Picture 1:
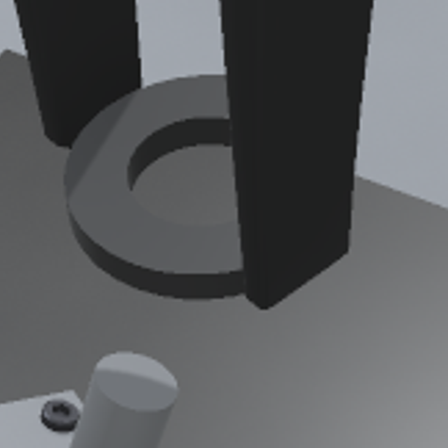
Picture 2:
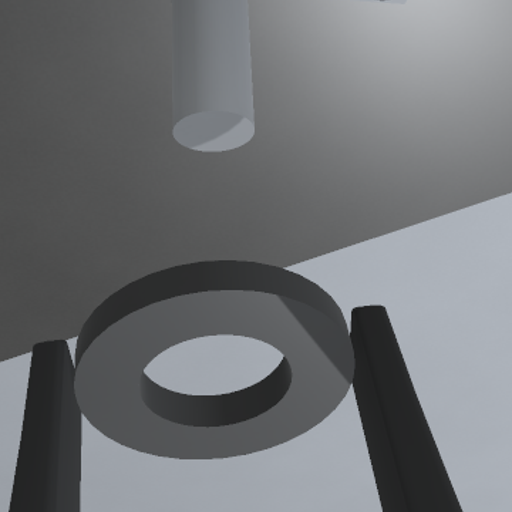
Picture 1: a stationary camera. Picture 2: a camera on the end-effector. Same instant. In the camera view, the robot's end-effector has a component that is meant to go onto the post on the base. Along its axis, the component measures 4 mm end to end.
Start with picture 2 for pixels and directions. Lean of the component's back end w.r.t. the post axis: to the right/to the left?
right
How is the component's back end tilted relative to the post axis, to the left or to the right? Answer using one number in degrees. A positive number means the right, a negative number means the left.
4
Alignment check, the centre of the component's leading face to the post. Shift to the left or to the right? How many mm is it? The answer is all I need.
0.8 mm right
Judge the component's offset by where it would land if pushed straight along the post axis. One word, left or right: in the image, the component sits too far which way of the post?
left
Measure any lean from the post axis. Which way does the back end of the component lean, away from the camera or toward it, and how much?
Toward the camera, 21 degrees.
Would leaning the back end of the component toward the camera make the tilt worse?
Yes
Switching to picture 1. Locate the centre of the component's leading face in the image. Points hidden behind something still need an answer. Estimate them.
(205, 197)
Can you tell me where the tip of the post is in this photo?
(136, 381)
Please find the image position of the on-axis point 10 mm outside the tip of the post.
(159, 314)
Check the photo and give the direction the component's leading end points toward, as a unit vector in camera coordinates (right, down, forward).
[0.08, 0.64, 0.77]
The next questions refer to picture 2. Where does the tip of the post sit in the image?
(213, 132)
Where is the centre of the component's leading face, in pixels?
(212, 351)
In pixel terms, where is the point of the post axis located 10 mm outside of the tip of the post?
(215, 207)
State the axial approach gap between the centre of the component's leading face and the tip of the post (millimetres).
26.9
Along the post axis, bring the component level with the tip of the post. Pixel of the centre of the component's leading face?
(206, 132)
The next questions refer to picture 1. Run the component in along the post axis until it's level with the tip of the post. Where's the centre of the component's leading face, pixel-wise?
(140, 386)
